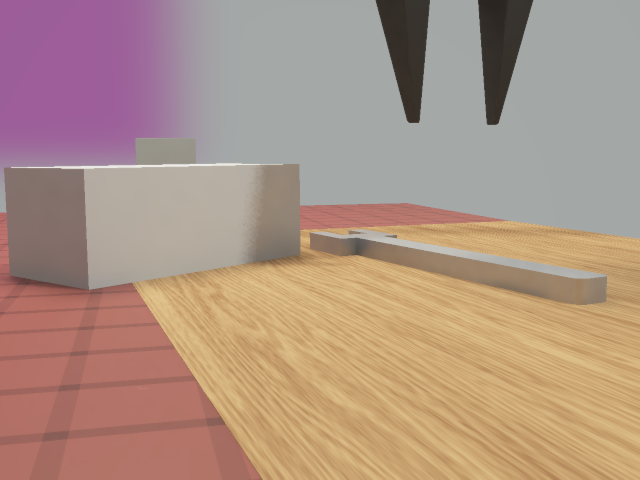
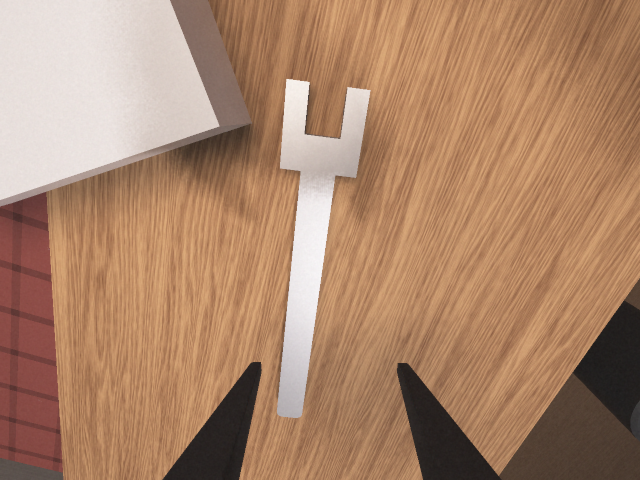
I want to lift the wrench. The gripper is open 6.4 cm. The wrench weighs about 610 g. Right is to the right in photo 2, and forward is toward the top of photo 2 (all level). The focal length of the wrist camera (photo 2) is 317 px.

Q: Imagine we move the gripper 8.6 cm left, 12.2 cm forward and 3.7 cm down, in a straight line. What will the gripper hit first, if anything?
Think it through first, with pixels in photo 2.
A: Path of the gripper's tip: (329, 366) to (137, 86)
Height above the table: 9.0 cm to 5.3 cm
After 11.0 cm, a finger hits the box at (110, 162).
Answer: The box

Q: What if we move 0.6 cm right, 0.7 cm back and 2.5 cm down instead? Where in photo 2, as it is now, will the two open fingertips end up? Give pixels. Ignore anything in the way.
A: (280, 343) and (397, 344)

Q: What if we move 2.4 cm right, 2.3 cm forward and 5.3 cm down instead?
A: (314, 271) and (421, 272)
